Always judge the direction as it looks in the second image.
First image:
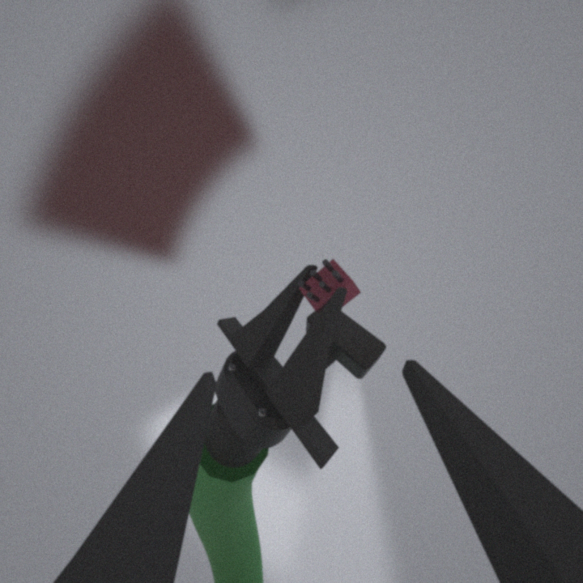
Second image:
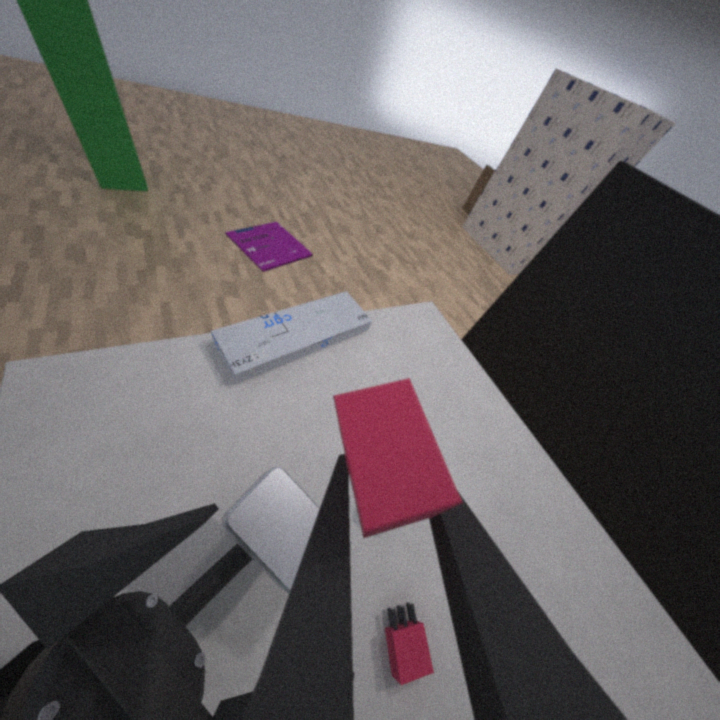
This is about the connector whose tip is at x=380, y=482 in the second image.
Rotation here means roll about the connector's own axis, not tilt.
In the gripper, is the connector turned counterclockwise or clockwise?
counterclockwise

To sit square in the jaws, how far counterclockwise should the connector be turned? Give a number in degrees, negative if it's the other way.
-11.2

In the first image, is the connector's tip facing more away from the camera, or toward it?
toward

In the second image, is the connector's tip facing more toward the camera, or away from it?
away
